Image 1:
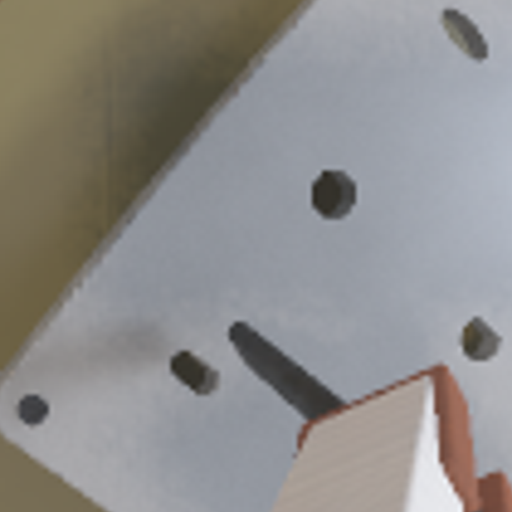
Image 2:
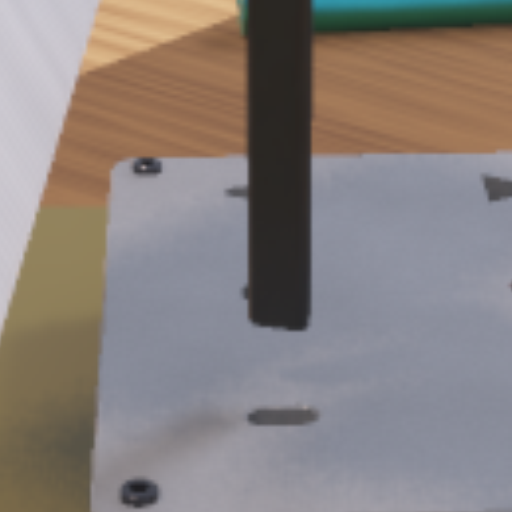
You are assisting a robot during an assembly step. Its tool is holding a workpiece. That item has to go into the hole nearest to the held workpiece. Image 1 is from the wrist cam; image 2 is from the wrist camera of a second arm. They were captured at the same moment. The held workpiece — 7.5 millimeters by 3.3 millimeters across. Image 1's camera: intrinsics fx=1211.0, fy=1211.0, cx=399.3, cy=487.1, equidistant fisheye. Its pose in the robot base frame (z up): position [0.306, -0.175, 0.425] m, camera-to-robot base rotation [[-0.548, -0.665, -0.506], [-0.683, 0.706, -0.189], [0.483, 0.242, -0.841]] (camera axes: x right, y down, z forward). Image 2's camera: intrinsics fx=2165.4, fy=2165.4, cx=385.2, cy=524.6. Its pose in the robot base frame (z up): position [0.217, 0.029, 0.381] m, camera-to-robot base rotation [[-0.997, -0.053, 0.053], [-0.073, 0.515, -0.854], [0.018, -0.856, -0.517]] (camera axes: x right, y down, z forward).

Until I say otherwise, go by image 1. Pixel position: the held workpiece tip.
(246, 344)
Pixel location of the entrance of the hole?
(194, 373)
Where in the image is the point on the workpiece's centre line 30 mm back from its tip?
(317, 405)
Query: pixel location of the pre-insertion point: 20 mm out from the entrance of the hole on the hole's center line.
(244, 397)
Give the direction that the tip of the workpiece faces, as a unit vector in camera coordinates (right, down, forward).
[-0.40, -0.35, 0.85]
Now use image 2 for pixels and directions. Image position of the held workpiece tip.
(279, 321)
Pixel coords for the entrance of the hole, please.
(282, 414)
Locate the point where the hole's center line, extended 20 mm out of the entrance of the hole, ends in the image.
(280, 262)
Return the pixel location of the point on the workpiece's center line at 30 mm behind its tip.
(279, 97)
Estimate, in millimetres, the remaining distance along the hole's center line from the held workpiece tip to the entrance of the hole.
9.0 mm
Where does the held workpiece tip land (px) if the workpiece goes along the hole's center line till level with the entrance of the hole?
(280, 387)
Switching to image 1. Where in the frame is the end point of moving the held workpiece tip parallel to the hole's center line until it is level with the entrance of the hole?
(223, 336)
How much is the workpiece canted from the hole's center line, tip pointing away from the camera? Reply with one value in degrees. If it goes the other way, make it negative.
2
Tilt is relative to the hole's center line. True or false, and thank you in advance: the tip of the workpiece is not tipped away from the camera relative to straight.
False
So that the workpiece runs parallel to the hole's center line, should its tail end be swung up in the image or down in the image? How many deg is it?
up, 7 degrees
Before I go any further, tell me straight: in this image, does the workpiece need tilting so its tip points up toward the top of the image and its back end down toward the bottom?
No
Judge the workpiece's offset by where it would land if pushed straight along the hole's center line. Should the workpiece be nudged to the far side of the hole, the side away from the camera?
No
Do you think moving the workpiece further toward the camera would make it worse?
No
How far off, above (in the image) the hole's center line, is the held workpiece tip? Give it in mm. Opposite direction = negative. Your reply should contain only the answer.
6.8
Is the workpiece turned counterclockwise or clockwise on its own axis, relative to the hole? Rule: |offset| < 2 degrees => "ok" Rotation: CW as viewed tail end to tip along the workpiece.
clockwise
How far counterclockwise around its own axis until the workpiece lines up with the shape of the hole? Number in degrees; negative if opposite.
17
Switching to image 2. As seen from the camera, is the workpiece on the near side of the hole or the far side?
far
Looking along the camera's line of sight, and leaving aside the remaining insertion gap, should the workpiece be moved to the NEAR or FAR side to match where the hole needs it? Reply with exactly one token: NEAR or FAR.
NEAR
